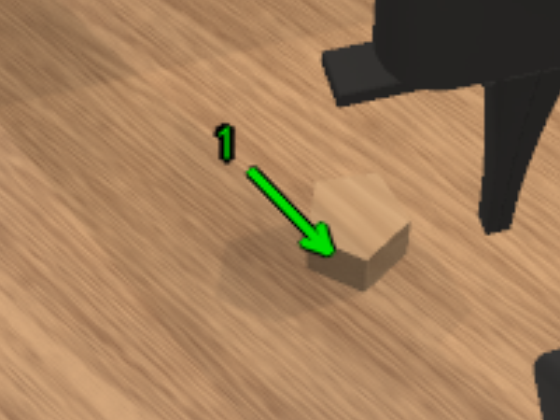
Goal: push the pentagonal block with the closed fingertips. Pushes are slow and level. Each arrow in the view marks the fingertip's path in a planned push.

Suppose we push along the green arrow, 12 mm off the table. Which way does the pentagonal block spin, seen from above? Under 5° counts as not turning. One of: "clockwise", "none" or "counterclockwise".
counterclockwise
